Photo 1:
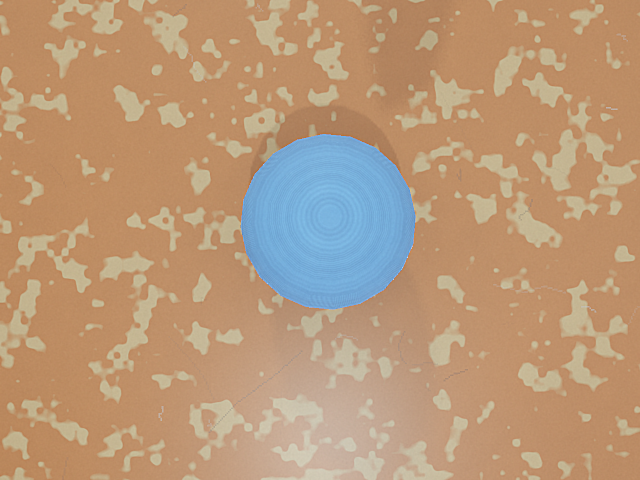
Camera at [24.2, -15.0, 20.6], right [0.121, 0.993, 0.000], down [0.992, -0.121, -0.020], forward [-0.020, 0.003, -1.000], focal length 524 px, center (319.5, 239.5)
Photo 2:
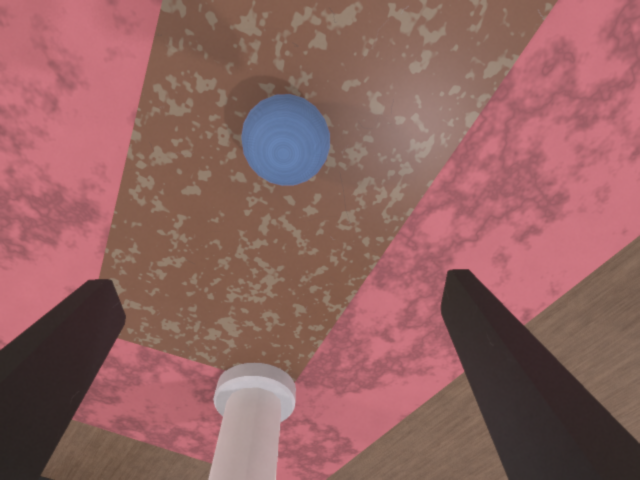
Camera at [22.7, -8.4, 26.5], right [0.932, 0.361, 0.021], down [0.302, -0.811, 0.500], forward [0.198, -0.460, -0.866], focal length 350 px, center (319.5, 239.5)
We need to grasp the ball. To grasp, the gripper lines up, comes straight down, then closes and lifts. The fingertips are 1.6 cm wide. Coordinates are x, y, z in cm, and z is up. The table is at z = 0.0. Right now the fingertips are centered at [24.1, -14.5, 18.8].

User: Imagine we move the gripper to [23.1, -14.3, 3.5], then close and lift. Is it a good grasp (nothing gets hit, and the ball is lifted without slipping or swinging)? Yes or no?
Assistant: Yes

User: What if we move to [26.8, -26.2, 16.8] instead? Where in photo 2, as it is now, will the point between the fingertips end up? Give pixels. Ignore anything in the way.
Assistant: [262, 457]

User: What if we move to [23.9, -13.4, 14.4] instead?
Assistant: [293, 195]
